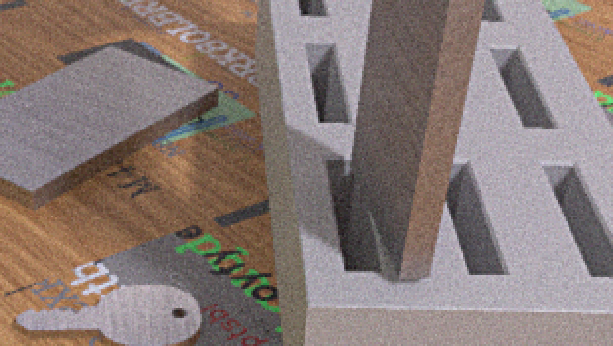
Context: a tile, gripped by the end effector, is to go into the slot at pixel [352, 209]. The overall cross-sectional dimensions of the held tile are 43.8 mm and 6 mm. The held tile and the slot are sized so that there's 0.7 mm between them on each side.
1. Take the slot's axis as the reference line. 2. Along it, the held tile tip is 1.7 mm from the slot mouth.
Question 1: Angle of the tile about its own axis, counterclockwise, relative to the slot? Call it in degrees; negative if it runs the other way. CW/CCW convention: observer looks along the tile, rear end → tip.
7
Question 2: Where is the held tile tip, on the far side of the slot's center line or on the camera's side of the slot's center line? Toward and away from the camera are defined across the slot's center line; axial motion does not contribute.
camera's side
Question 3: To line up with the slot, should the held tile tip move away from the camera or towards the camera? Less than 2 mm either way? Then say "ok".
away
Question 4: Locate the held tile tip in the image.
x=386, y=219
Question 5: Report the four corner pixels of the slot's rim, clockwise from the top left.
x=325, y=156, x=358, y=157, x=382, y=270, x=345, y=269
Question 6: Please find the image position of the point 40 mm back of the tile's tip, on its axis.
x=418, y=27
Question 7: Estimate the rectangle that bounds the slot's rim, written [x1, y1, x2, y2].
[325, 156, 382, 270]
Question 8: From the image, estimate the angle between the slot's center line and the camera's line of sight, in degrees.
60°
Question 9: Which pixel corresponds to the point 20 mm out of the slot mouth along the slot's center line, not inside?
x=364, y=121
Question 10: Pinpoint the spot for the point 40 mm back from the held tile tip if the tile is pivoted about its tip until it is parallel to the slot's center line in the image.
x=418, y=27
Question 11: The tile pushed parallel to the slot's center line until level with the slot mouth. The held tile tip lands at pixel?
x=385, y=226
